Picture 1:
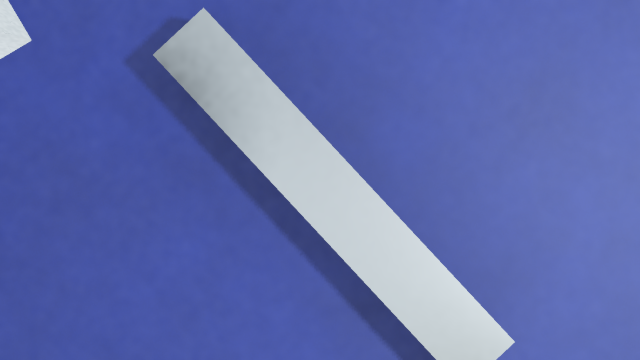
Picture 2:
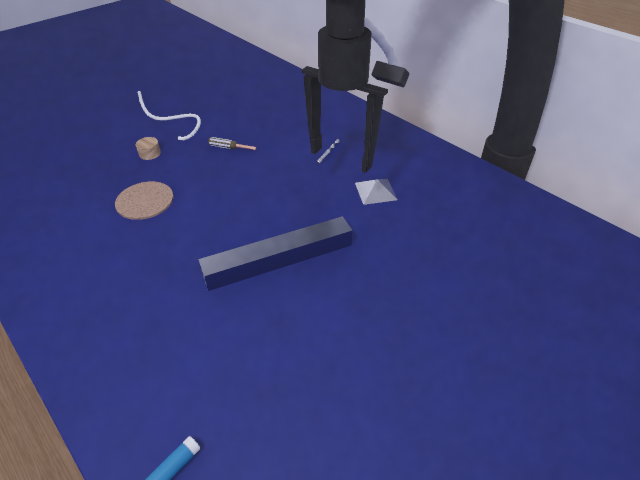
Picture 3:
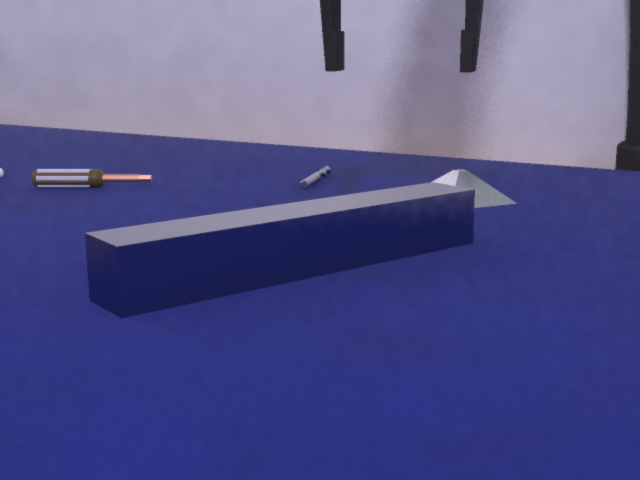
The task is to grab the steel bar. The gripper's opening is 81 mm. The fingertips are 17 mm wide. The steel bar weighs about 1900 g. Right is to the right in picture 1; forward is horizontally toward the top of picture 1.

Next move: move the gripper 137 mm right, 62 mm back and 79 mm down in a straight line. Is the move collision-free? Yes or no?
No
